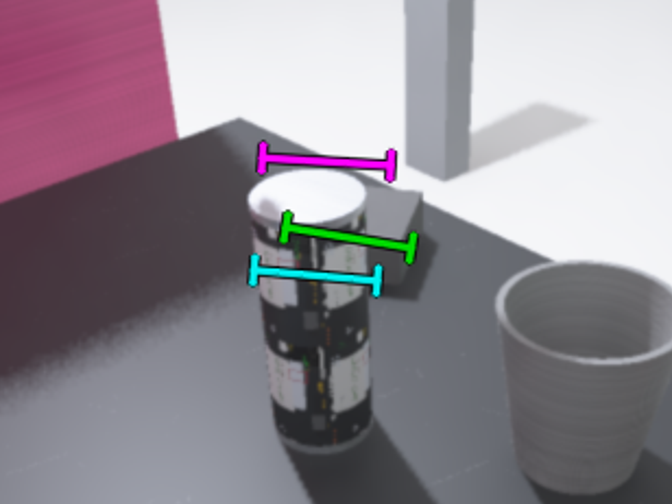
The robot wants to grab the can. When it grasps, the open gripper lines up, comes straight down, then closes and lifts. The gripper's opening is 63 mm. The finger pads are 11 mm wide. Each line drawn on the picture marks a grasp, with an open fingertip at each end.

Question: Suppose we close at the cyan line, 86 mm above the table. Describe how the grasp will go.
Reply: It's held firmly, and lifts cleanly.
